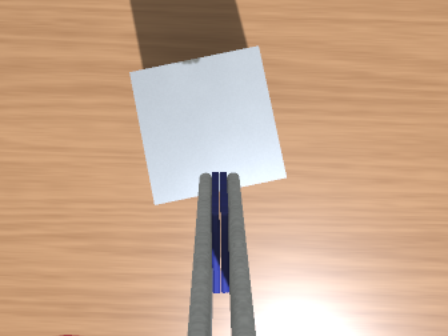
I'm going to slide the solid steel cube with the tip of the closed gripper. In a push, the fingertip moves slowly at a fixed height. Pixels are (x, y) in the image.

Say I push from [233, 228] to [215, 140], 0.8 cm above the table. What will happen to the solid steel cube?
It slides along with almost no turn.
